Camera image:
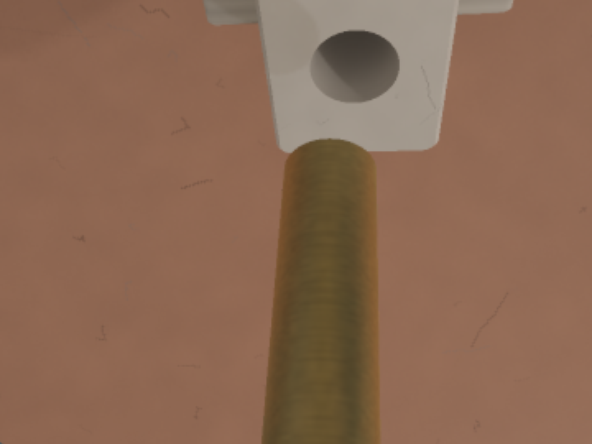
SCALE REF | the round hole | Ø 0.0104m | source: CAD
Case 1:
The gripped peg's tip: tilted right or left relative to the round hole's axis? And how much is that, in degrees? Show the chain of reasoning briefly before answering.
Tip at (330, 171)
20 mm back along its center line: (324, 333)
If it were straight, that would be at (326, 333)
The difference has a component of 1.5 px left
At about 10.69 px/mm, that's 1.5 / 10.69 = 0.1 mm
Its rear end leans asin(0.1 / 20) = 0° that way
Final answer: 0°
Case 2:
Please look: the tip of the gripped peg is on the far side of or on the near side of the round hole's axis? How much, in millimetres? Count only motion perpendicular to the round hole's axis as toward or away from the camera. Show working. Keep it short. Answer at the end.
Tip at (330, 171), round hole at (354, 68)
Gap along the axis ≈ 13.5 mm
Pushed straight in, it lands at (332, 86)
Its miss has a component of 17.8 px to the far side
Scale that way ≈ 6.77 px/mm
Offset = 17.8 / 6.77 = 2.6 mm
Final answer: Far side, 2.6 mm
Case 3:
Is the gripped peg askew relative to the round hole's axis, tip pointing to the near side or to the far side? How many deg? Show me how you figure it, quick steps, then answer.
If it were straight, the gripped peg would be seen about 48° from end-on
It's seen about 48° from end-on
Its rear end leans 48 - 48 = 0°
Final answer: 0°
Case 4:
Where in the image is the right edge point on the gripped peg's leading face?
(376, 172)
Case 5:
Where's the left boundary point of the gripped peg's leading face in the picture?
(284, 171)
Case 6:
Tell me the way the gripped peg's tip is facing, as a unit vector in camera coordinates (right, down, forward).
[0.05, -0.85, 0.52]
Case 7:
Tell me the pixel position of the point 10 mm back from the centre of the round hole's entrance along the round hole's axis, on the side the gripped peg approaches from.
(354, 131)
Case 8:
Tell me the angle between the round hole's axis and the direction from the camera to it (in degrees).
40°
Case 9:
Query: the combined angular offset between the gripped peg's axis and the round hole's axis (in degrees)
0°
